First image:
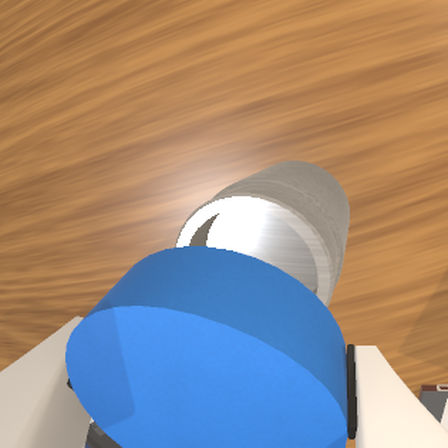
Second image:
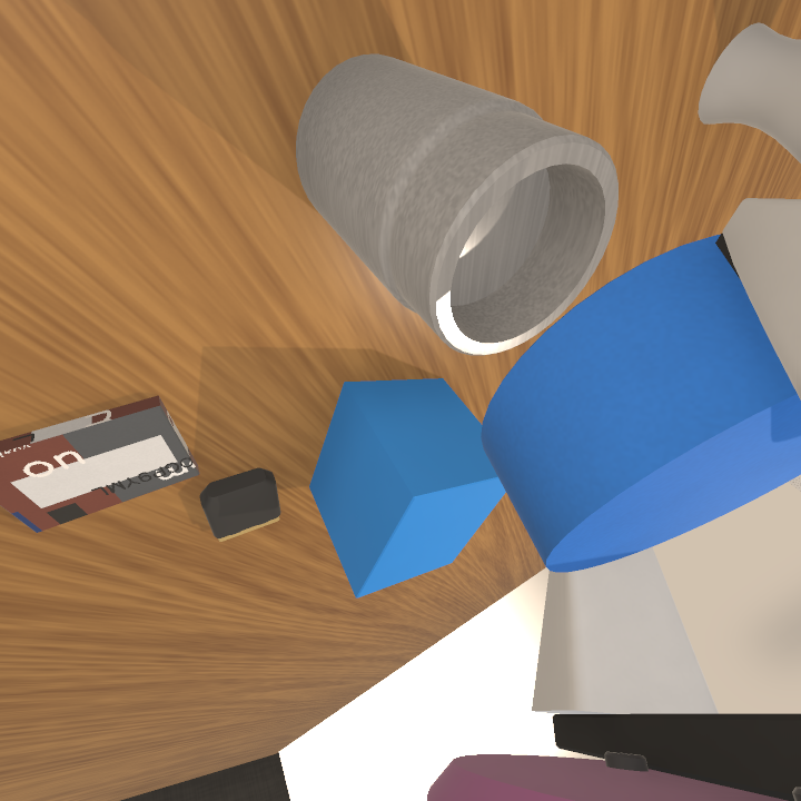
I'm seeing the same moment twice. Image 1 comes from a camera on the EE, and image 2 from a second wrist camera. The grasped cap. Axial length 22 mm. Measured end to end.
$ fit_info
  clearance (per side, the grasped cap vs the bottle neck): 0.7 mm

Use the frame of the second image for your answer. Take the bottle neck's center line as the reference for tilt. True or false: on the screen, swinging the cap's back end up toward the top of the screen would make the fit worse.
False
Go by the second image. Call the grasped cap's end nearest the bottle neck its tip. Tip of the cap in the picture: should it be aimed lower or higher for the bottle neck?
lower
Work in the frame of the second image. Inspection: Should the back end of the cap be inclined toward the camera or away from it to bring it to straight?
The back end should be inclined 5° away from the camera.
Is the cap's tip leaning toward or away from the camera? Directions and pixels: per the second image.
It's leaning away from the camera.
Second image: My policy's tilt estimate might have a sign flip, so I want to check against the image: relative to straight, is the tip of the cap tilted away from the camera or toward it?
The tip is tilted away from the camera.
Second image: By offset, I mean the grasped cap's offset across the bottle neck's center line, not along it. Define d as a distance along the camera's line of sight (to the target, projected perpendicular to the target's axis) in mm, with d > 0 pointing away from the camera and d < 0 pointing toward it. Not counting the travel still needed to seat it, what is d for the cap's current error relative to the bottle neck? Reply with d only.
-2
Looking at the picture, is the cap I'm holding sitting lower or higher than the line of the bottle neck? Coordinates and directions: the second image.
lower
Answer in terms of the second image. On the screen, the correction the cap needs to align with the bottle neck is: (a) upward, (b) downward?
(a) upward
